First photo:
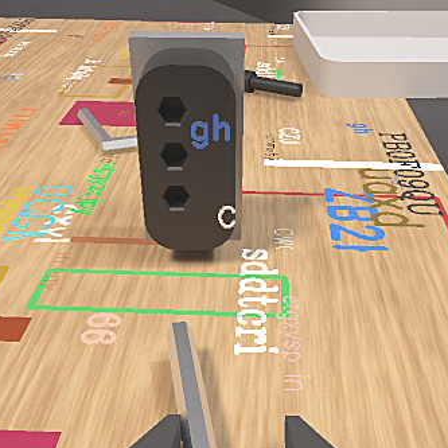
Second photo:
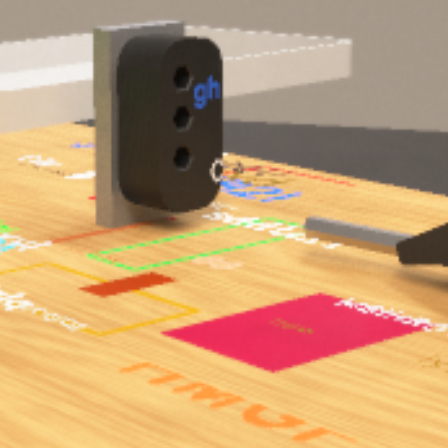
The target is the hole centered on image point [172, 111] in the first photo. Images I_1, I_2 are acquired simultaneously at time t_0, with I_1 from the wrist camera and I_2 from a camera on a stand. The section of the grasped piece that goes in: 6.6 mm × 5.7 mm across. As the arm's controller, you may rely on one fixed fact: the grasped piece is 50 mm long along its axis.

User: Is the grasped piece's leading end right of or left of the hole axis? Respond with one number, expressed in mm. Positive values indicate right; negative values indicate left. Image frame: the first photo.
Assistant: 8.5

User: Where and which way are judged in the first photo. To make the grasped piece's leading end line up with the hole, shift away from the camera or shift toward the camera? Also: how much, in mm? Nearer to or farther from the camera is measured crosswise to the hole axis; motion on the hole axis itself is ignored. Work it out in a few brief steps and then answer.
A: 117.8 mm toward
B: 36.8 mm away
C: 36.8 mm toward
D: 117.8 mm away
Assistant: The first photo: tip at [179, 330], hole at [172, 111]
The second photo: tip at [308, 226], hole at [183, 78]
Let g be the gap along the axis, d the offset away from the first photo's camera, and s the offset to the right in the first photo
s ≈ 8.5 mm
In the first photo it looks 48.5 mm out along the axis: 0.3 g + 0.95 d - 0.07 s = 48.5
In the second photo it looks 40.1 mm out along the axis: 0.71 g + 0.02 d + 0.7 s = 40.1
Solving: g = 47.1 mm, d = 36.8 mm
=> C
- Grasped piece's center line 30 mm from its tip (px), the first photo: [194, 415]
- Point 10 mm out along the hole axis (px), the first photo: [169, 123]
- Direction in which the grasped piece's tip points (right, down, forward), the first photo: [-0.18, -0.64, 0.75]
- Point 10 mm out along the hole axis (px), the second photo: [207, 81]
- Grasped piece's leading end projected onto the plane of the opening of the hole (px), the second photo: [189, 201]
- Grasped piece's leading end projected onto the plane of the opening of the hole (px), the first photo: [186, 241]
